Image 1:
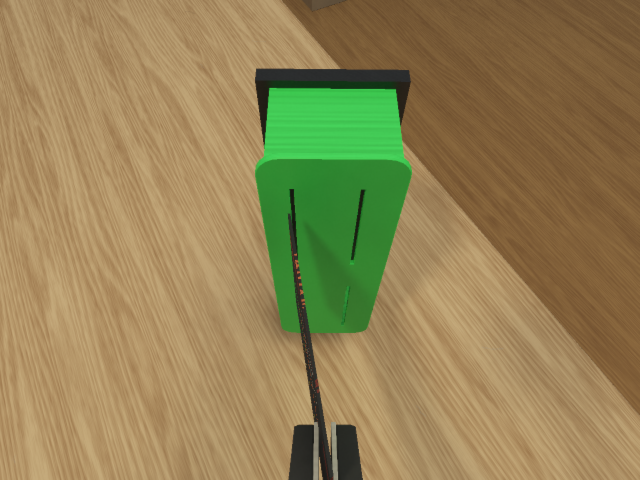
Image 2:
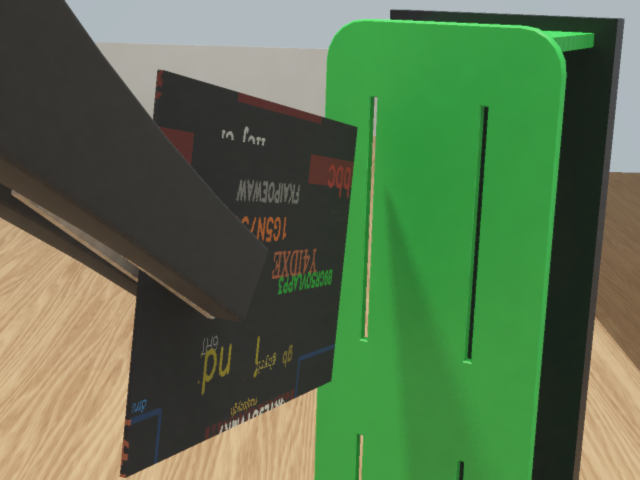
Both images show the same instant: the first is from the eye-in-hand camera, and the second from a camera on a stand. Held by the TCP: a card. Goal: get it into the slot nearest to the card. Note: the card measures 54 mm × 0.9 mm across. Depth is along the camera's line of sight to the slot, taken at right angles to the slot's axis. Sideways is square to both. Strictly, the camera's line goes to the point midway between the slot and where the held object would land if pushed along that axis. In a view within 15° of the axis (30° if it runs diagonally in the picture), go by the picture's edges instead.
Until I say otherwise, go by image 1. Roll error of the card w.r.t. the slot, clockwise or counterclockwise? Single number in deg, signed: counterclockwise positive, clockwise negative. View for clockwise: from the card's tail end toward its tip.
1

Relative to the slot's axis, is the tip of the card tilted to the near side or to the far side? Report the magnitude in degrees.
12° to the far side

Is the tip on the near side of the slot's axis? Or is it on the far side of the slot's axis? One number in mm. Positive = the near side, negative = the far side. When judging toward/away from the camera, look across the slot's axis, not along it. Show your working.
Image 1: tip at [293, 262], slot at [294, 231]
Image 2: tip at [342, 254], slot at [368, 222]
Let g be the gap along the axis, d the offset away from image 1's camera, and s the offset to the right in image 1
s ≈ 0.1 mm
In image 1 it looks 12.2 mm out along the axis: 0.85 g + 0.53 d = 12.2
In image 2 it looks 4.3 mm across the axis (down is positive): 0.86 d + 0.51 s = 4.3
Solving: g = 11.3 mm, d = 4.9 mm
Final answer: -4.9

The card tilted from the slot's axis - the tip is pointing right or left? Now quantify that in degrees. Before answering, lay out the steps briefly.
Tip at [293, 262]
50 mm back along its center line: [311, 380]
If it were straight, that would be at [289, 393]
The difference has a component of 21.9 px right
At about 3.04 px/mm, that's 21.9 / 3.04 = 7.2 mm
Its tail end leans asin(7.2 / 50) = 8° that way, so its tip points left
Final answer: 8° left
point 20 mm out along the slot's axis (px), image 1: [292, 276]
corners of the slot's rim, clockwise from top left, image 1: [289, 190], [293, 190], [298, 263], [294, 262]
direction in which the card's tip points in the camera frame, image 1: [-0.16, -0.73, 0.67]
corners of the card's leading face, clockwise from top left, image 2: [353, 133], [357, 133], [332, 374], [328, 374]
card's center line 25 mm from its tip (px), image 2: [301, 259]
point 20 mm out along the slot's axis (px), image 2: [324, 240]
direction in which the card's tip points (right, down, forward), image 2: [0.33, -0.02, 0.94]
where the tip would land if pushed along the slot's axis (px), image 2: [366, 243]
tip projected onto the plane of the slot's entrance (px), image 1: [294, 237]
